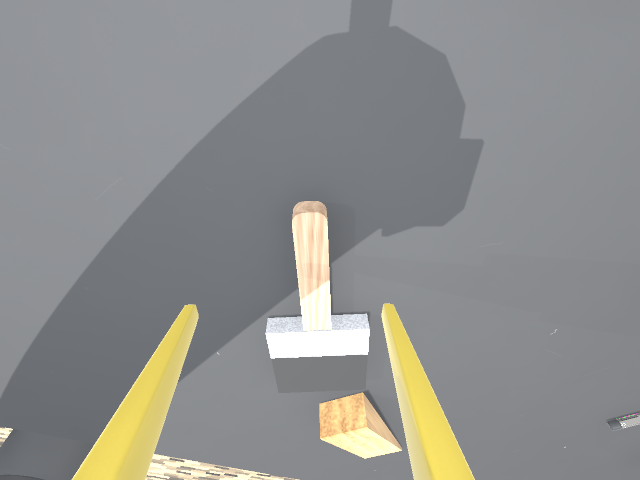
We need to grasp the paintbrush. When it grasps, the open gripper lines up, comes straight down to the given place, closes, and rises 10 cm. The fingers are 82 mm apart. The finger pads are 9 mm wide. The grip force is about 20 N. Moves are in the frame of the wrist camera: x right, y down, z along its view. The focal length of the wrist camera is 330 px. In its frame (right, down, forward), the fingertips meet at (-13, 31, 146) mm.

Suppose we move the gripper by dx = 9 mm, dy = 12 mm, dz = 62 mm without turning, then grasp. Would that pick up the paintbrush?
Yes

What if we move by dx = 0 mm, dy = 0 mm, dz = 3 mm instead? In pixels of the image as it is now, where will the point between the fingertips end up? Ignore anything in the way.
(290, 308)

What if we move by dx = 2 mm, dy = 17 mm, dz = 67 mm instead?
(302, 314)
